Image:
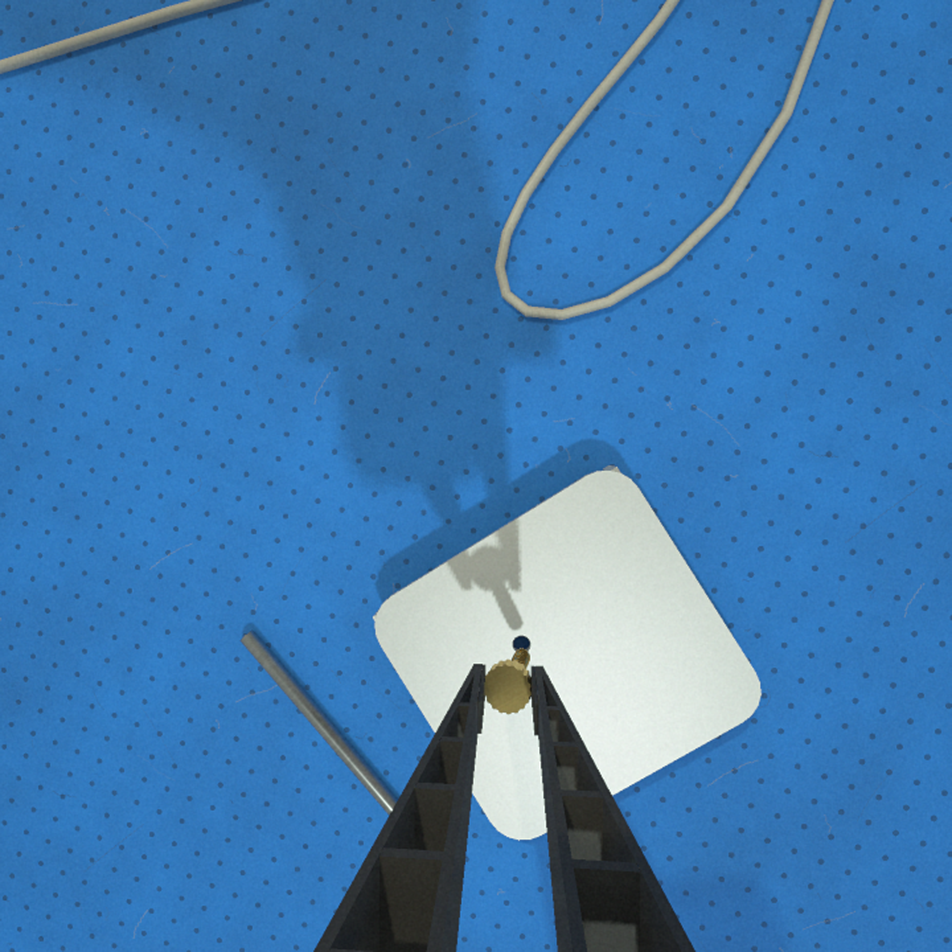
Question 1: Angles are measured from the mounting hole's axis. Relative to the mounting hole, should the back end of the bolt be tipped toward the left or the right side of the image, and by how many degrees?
Toward the right side, 9 degrees

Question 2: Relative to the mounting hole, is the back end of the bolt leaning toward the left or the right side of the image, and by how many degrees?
Toward the left side, 9 degrees

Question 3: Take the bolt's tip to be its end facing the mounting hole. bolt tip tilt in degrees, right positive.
9

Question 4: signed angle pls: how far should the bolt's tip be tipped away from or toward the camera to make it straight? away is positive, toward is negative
-6°

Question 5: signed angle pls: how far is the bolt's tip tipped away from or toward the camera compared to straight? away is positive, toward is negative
+6°

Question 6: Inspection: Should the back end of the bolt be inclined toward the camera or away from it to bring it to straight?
The back end should be inclined 6° away from the camera.
